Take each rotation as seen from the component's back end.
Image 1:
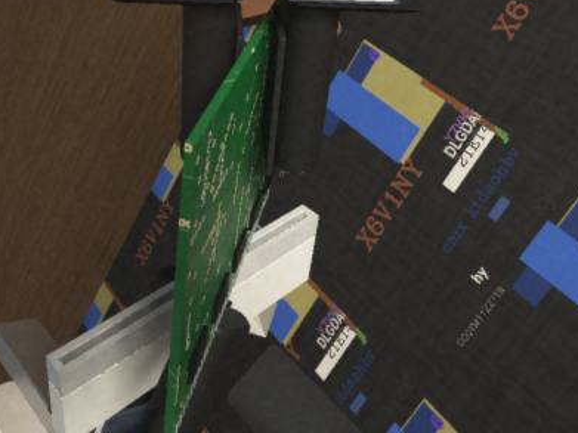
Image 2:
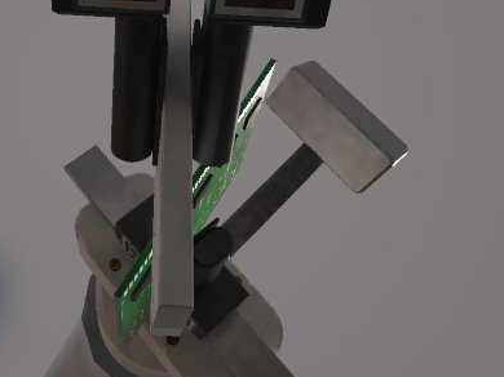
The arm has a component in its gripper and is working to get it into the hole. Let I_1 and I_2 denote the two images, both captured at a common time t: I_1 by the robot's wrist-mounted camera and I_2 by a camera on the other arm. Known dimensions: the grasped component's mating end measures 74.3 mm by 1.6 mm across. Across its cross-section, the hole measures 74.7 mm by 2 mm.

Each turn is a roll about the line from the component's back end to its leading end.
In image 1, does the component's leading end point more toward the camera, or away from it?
Away
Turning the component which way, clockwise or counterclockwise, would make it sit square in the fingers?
Counterclockwise
